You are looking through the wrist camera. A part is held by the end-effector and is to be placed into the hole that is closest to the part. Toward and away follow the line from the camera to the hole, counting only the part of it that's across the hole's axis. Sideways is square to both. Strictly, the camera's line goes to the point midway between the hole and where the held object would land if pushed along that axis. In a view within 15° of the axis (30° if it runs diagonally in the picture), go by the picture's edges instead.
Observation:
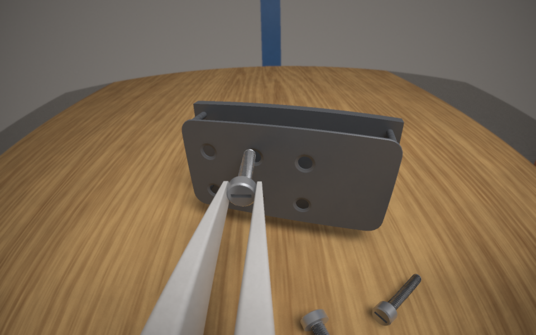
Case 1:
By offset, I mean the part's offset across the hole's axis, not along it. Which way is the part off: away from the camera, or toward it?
toward
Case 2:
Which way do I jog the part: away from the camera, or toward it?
away
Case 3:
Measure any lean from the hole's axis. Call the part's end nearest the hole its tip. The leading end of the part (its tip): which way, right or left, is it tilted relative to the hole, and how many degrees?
Left, 12°
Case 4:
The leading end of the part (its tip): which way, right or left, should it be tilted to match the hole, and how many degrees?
Right, 12°
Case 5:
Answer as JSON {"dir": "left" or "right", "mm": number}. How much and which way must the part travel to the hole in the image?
{"dir": "right", "mm": 3.2}
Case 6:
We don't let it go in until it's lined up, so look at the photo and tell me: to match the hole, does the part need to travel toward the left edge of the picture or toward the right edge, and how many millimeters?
Toward the right edge, 3.2 mm
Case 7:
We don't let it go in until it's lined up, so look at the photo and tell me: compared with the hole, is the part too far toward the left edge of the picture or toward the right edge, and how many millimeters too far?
Toward the left edge, 3.2 mm
